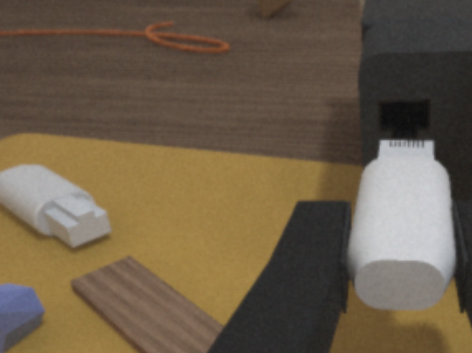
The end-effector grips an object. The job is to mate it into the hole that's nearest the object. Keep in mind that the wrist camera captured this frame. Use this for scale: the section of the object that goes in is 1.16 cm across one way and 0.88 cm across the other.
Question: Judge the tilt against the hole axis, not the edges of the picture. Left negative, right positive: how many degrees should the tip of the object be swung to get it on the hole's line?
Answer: -2.2°
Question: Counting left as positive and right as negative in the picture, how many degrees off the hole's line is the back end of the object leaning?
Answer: 2.2°
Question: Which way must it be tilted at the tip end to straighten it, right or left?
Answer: left
